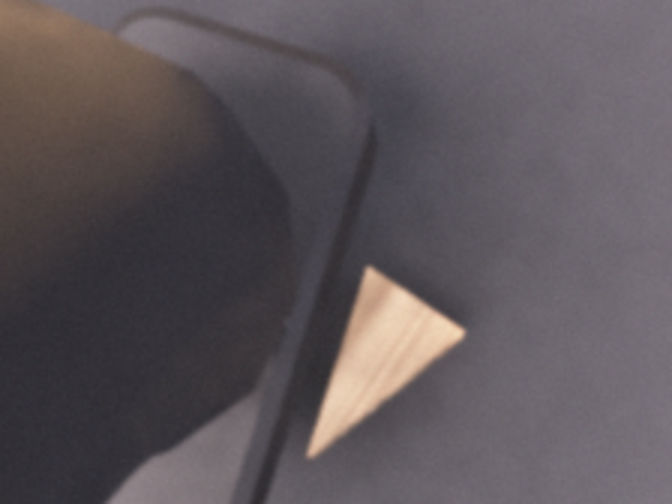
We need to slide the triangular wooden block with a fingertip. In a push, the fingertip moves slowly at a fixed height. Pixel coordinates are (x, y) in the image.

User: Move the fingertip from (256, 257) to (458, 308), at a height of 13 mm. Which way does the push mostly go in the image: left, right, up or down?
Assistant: right

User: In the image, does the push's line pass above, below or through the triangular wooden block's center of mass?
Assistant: Above it

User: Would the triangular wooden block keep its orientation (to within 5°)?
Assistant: No.
